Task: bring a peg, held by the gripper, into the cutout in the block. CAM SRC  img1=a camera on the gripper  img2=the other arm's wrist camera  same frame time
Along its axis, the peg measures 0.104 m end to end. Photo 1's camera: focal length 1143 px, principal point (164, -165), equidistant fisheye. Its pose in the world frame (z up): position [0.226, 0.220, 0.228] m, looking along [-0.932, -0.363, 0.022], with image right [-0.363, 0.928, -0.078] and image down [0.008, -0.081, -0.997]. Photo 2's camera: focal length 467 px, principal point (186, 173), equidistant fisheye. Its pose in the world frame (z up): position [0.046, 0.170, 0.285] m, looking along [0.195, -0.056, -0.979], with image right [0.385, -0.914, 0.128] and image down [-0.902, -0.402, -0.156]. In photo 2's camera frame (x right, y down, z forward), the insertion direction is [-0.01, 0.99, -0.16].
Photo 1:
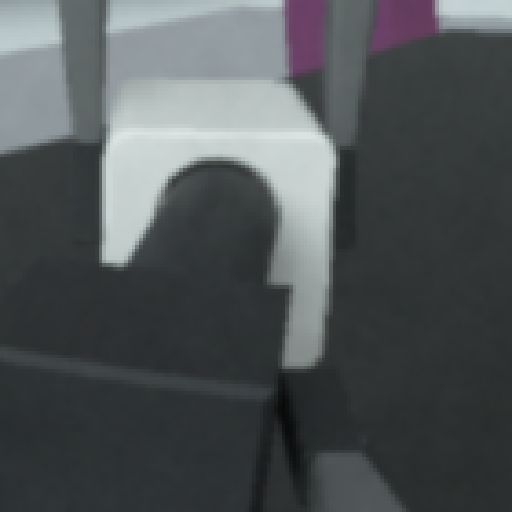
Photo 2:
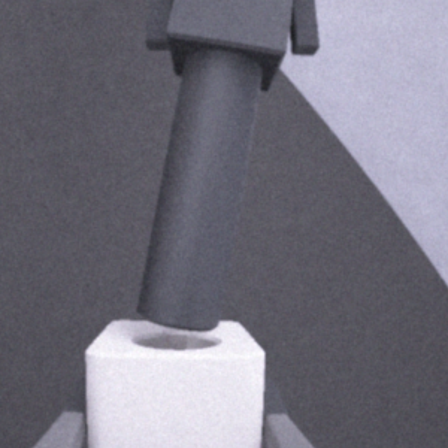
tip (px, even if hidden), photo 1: (219, 222)
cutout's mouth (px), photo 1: (217, 217)
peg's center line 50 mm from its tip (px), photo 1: (181, 318)
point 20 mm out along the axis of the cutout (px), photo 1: (224, 251)
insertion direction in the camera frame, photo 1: [-0.02, 0.02, 1.00]
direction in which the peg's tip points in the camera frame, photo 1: [0.16, 0.05, 0.99]
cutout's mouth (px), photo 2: (176, 340)
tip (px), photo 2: (176, 322)
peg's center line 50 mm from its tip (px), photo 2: (210, 140)
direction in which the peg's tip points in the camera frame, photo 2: [-0.18, 0.97, -0.14]
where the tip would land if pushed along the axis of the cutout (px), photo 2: (176, 341)
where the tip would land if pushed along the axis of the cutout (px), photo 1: (217, 214)
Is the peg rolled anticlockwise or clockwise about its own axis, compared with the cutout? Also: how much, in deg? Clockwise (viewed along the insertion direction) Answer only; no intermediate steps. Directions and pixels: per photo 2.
clockwise, 3.3 degrees
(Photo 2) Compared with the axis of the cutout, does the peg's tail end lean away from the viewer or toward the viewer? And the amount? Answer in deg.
toward, 0.9 degrees
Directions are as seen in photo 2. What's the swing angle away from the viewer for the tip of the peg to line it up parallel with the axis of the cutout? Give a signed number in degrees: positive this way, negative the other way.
-0.9
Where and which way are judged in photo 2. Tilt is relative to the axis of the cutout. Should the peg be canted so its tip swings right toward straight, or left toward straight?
Right
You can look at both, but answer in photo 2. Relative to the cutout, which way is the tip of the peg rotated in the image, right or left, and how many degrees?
Left, 9.9 degrees
